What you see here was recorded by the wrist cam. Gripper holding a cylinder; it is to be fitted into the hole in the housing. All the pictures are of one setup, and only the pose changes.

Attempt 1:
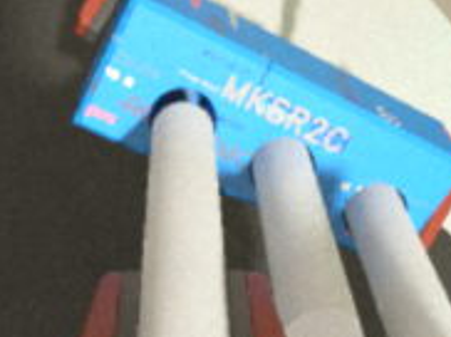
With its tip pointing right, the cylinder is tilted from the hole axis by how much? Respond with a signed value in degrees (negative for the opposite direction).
0
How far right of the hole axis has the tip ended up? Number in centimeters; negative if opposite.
0.00
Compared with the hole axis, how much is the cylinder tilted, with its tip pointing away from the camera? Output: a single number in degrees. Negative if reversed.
0
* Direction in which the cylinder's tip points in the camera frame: [0.01, -0.55, 0.84]

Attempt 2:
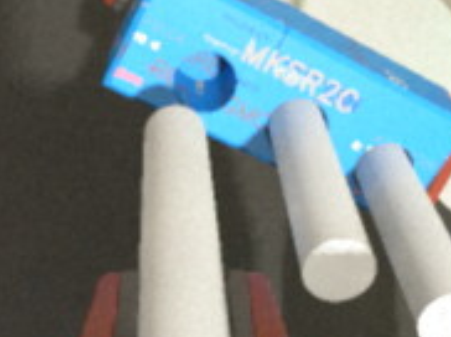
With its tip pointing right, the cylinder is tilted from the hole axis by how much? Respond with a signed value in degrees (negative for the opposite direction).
-1
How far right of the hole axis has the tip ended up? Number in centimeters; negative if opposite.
-0.63
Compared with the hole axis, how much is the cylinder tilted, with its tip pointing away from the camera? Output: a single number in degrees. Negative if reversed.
+1
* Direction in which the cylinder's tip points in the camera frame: [-0.01, -0.54, 0.84]

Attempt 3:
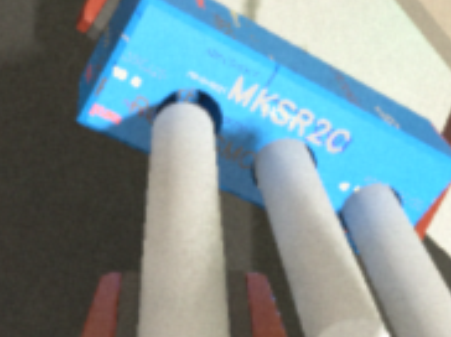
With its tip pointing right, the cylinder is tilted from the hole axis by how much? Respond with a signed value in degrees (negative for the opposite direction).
+4
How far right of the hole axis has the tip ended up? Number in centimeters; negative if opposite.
-0.14
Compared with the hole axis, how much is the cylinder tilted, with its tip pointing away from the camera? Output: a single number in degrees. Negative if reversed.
+3
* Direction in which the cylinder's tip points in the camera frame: [0.01, -0.55, 0.84]

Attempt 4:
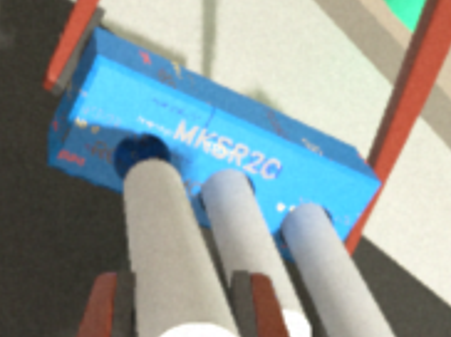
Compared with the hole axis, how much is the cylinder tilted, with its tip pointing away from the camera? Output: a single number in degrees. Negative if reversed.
+12
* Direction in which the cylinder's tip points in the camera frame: [-0.08, -0.36, 0.93]

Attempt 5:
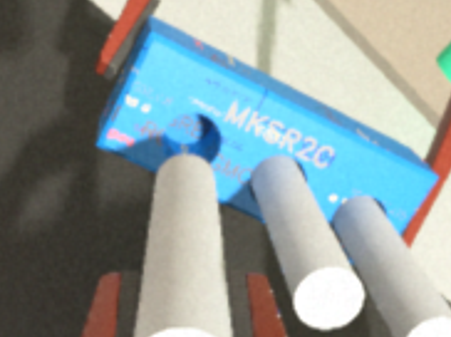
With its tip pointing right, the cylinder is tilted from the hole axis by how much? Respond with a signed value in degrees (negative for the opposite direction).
+2
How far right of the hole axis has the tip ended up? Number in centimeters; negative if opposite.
-0.28
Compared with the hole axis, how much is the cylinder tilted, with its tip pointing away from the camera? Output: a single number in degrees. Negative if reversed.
+5
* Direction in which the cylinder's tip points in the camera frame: [0.02, -0.38, 0.93]
